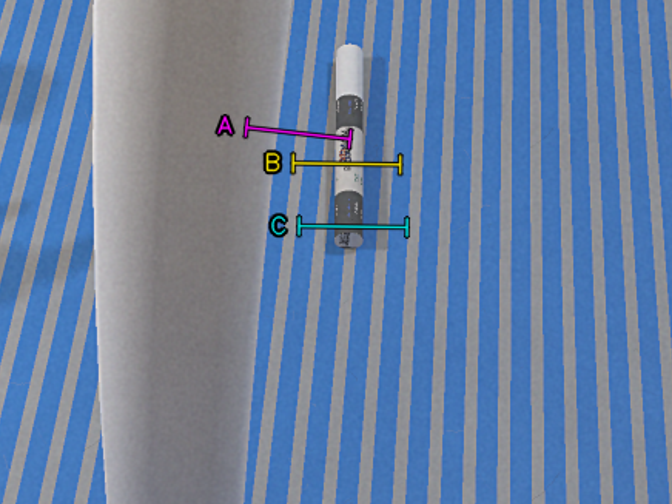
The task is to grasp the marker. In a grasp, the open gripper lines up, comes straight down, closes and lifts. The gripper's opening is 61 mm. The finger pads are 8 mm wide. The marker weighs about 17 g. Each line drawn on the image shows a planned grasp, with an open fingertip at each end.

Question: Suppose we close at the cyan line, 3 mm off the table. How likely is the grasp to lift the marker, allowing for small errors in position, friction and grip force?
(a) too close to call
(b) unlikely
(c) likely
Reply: c
